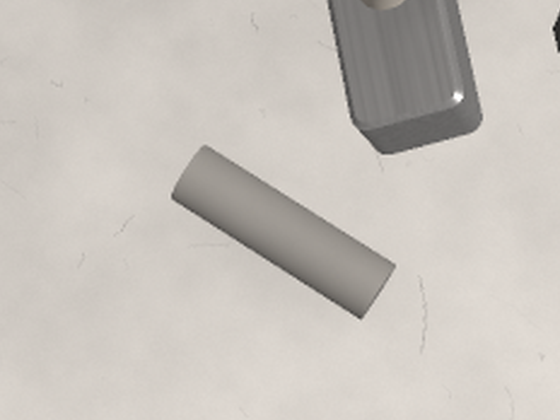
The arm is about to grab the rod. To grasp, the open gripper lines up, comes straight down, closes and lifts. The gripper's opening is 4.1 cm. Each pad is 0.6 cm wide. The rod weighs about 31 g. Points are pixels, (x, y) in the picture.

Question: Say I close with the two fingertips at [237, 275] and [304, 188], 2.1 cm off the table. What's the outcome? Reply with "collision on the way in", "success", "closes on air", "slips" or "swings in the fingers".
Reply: slips
